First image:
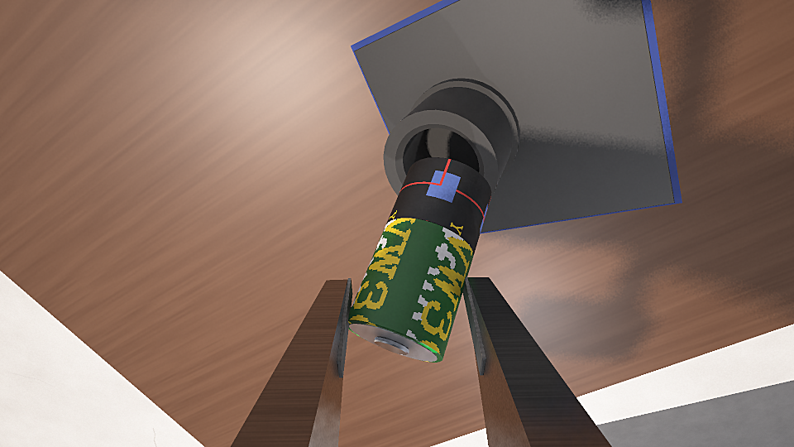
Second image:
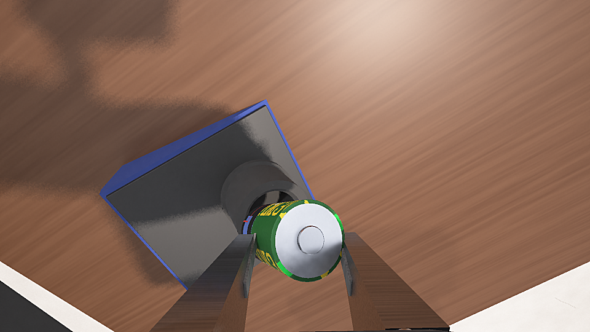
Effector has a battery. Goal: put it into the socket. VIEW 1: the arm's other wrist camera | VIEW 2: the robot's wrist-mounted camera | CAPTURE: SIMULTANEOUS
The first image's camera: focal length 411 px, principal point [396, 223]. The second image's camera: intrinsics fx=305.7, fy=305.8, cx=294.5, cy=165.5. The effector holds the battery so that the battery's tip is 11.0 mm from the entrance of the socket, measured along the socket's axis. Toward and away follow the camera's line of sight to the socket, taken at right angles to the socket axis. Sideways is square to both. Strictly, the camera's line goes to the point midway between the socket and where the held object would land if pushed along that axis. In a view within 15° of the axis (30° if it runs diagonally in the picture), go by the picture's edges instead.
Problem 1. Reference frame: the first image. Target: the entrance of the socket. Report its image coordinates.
[437, 168]

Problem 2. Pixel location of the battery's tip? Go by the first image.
[449, 184]

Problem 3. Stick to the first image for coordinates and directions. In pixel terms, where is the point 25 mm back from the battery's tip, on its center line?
[423, 256]

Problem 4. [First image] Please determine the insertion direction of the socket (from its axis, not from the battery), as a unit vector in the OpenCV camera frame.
[0.38, -0.52, 0.76]

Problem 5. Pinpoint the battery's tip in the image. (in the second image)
[268, 232]

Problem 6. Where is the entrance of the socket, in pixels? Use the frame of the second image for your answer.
[274, 216]

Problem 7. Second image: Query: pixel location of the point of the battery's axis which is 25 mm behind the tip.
[285, 235]

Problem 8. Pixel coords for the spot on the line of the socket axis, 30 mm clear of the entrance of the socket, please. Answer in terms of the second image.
[298, 247]

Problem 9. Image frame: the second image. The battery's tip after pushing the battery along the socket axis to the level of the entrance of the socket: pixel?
[261, 221]

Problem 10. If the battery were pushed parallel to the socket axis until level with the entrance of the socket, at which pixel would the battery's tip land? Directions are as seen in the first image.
[458, 169]

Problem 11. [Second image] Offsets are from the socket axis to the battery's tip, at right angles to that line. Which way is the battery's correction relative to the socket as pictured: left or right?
Right

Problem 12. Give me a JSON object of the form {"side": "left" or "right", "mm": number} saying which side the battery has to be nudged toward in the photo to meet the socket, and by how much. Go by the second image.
{"side": "right", "mm": 6.7}

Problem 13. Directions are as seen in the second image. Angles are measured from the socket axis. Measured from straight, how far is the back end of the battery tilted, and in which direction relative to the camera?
23.5°, toward the camera

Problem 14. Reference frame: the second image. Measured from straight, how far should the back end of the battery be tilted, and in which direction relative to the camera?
23.5°, away from the camera

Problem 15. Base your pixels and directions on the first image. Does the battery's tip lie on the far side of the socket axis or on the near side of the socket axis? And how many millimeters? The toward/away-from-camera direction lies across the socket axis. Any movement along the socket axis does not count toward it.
Near side, 4.2 mm

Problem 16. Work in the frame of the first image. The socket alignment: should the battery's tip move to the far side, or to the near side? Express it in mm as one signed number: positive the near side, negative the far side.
-4.2
